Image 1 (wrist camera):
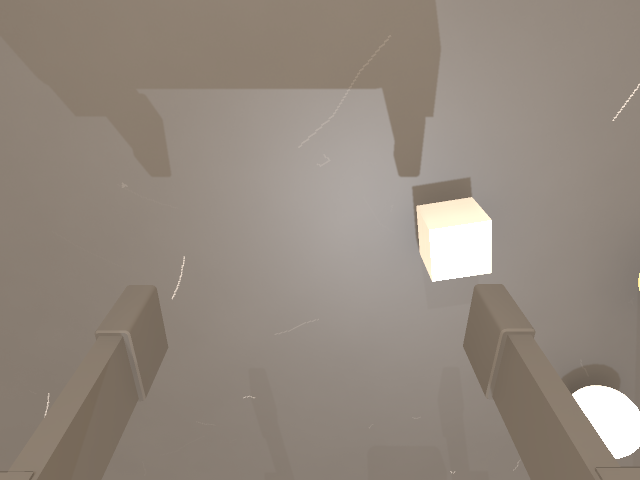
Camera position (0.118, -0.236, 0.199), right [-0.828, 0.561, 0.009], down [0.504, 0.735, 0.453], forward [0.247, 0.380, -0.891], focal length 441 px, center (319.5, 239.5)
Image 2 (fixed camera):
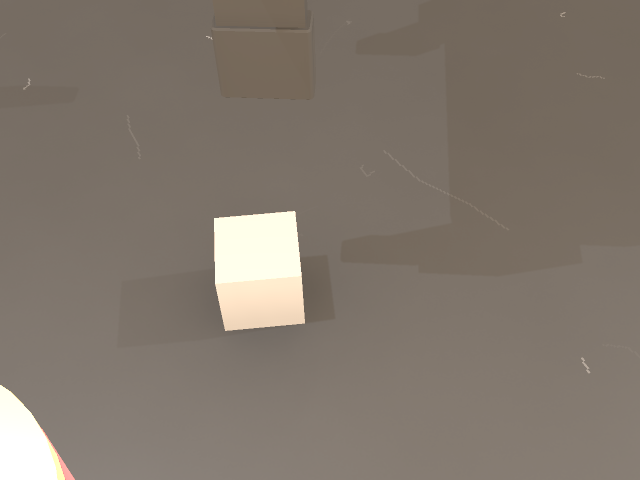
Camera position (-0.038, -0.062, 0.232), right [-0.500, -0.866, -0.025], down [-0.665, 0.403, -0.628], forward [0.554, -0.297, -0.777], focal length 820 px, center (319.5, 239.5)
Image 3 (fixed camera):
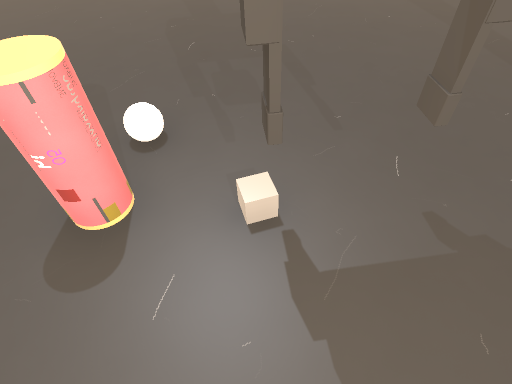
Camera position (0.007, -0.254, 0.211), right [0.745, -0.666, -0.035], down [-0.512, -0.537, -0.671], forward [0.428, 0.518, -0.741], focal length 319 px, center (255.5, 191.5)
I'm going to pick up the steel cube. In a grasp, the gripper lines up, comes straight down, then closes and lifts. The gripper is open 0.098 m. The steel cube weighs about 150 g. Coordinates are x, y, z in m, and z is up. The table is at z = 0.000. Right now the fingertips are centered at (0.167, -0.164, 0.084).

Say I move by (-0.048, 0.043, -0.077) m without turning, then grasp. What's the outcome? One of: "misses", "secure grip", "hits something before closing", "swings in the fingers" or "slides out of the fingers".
secure grip
